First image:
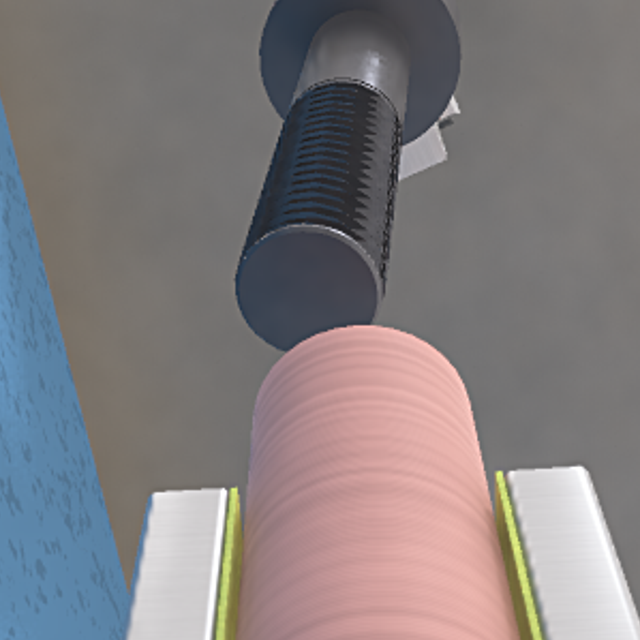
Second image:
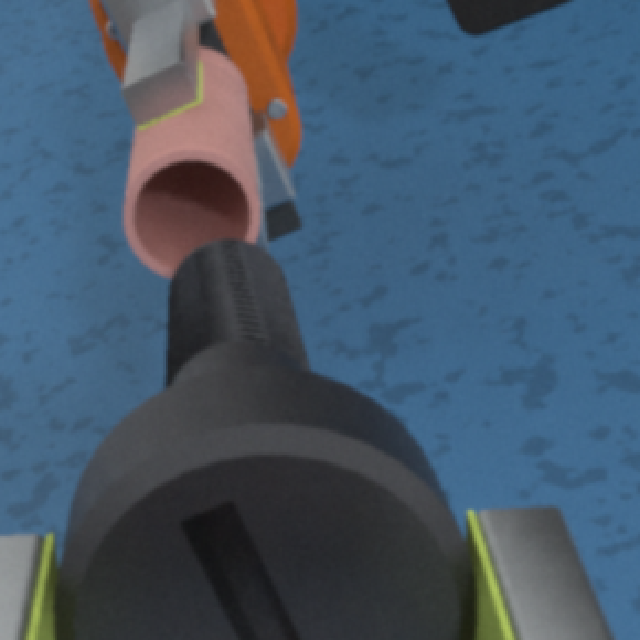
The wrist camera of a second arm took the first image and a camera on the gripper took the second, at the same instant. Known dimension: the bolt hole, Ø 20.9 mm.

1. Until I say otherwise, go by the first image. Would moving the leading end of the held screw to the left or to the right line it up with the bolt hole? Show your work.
Tip at [307, 295], bolt hole at [361, 423]
Gap along the axis ≈ 27.7 mm
Pushed straight in, it lands at [307, 396]
Its miss has a component of 53.6 px to the left
Scale that way ≈ 8.91 px/mm
Offset = 53.6 / 8.91 = 6.0 mm
=> Right
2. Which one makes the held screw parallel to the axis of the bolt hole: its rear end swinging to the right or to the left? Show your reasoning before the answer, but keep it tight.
Tip at [307, 295]
50 mm back along its center line: [339, 149]
If it were straight, that would be at [308, 169]
The difference has a component of 31.6 px to the right
At about 6.19 px/mm, that's 31.6 / 6.19 = 5.1 mm
Its rear end leans asin(5.1 / 50) = 6° that way, so its tip points to the left
=> Left
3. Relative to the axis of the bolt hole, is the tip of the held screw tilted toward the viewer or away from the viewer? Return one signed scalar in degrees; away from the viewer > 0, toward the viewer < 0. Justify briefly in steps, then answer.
Tip at [307, 295]
50 mm back along its center line: [339, 149]
If it were straight, that would be at [308, 169]
The difference has a component of 19.5 px toward the viewer
At about 5.95 px/mm, that's 19.5 / 5.95 = 3.3 mm
Its rear end leans asin(3.3 / 50) = 4° that way, so its tip points away from the viewer
=> 4
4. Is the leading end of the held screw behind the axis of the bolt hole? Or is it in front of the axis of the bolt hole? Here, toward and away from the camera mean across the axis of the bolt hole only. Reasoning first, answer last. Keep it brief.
The first image: tip at [307, 295], bolt hole at [361, 423]
The second image: tip at [228, 296], bolt hole at [191, 217]
Let g be the gap along the axis, d the offset away from the first image's camera, and s the offset to the right in the first image
s ≈ -6.0 mm
In the first image it looks 17.1 mm out along the axis: 0.49 g - 0.87 d - 0.03 s = 17.1
In the second image it looks 12.4 mm out along the axis: 0.33 g + 0.44 d - 0.84 s = 12.4
Solving: g = 27.5 mm, d = -3.9 mm
=> In front
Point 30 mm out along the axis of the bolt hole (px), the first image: [354, 312]
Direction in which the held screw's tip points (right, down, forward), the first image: [-0.13, 0.53, -0.84]
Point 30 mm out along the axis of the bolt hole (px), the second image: [190, 280]
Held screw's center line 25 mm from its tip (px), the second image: [233, 341]
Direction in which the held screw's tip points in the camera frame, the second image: [0.01, -0.39, 0.92]
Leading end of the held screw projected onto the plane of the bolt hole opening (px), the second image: [225, 237]
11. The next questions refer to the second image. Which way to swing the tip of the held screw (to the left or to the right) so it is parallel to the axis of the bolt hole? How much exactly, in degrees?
Right, 1°
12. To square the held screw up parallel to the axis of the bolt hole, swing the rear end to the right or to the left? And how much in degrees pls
Left, 1°
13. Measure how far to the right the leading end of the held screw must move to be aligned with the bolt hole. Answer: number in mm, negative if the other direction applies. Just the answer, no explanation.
-6.0
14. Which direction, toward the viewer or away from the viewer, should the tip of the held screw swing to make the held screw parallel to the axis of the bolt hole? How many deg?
Toward, 7°
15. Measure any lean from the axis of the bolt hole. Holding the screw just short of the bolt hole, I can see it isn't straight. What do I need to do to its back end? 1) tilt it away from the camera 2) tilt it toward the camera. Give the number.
1
